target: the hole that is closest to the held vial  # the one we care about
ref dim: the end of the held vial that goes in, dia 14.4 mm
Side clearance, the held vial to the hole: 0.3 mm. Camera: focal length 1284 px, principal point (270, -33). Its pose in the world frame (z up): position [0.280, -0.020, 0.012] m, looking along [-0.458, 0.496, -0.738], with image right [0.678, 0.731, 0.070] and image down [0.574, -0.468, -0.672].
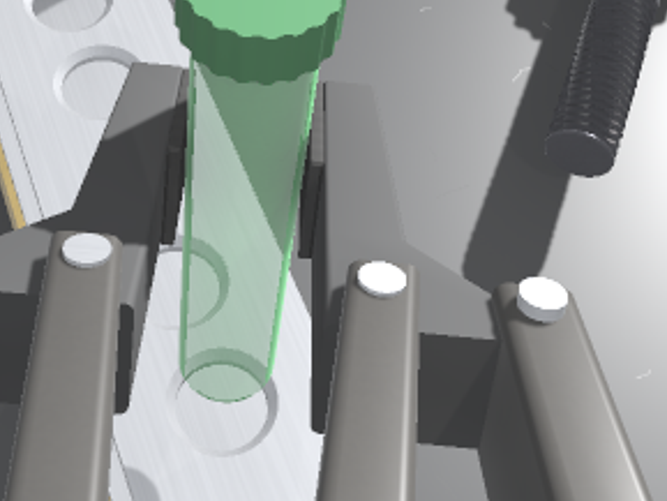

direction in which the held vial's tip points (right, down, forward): [-0.07, 0.70, 0.72]
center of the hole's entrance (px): (222, 400)
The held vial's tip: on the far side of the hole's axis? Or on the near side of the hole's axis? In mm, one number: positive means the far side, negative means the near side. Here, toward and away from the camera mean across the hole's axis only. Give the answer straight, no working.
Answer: -0.8
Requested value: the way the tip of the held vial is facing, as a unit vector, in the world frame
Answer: [0.02, -0.02, -1.00]
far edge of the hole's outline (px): (226, 356)
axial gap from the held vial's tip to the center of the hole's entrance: 16.3 mm
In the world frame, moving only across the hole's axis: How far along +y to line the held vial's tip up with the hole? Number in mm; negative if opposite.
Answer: 0.6
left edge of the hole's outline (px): (175, 396)
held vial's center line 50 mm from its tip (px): (244, 164)
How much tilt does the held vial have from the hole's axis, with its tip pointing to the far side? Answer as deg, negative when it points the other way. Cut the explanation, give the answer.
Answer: -2
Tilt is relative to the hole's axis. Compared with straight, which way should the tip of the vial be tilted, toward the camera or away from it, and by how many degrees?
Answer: Away from the camera, 2°
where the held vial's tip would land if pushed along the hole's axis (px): (221, 405)
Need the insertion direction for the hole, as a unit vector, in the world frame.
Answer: [0.00, 0.00, -1.00]
